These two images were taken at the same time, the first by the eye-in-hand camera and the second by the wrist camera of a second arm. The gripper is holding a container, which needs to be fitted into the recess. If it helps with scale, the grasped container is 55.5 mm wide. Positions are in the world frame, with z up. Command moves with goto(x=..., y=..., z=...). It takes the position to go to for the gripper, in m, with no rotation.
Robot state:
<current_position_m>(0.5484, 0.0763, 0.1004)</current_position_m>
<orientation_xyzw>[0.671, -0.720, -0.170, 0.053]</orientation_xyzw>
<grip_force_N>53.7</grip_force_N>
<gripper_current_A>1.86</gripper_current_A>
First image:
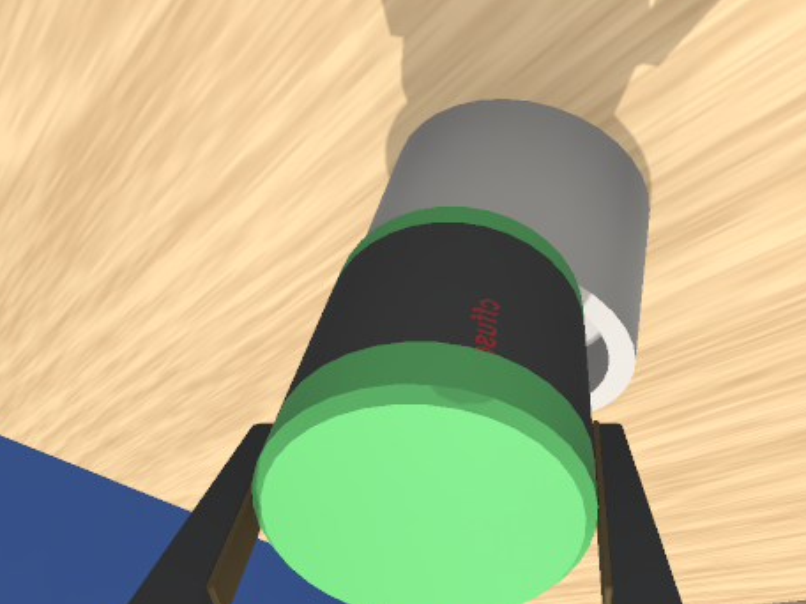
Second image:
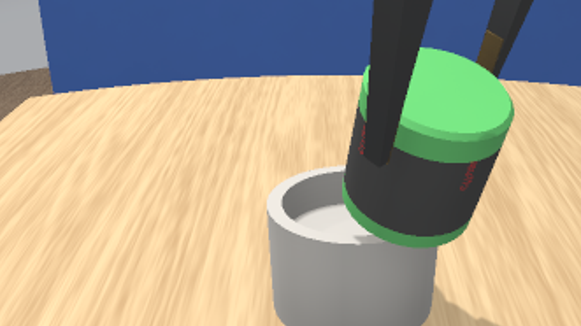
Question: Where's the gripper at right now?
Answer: (0.5484, 0.0763, 0.1004)
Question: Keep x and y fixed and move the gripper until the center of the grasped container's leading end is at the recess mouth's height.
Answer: goto(x=0.5484, y=0.0763, z=0.0912)
